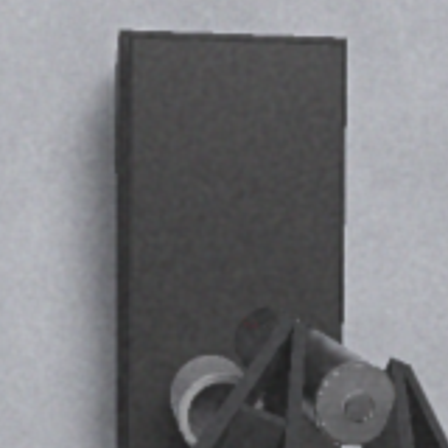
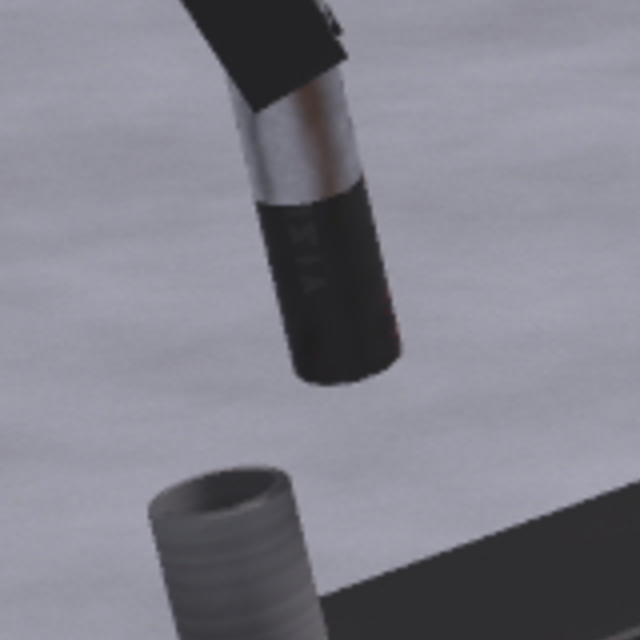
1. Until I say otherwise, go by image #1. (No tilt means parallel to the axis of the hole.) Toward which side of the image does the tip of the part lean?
Left
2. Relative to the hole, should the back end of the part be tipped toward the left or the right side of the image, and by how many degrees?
Toward the left side, 6 degrees
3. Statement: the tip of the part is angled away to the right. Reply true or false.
false
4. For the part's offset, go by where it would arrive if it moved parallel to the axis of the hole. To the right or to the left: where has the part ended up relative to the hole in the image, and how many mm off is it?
To the right, 6.0 mm
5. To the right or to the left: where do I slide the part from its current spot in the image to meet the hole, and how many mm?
To the left, 6.0 mm
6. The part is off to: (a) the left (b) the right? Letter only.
b
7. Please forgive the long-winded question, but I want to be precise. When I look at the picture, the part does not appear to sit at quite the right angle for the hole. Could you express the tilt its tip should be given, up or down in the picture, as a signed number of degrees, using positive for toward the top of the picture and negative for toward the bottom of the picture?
-2°
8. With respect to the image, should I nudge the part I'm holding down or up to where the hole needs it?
down
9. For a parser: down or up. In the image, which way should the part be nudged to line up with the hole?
down
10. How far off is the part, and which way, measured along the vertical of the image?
13.5 mm toward the top
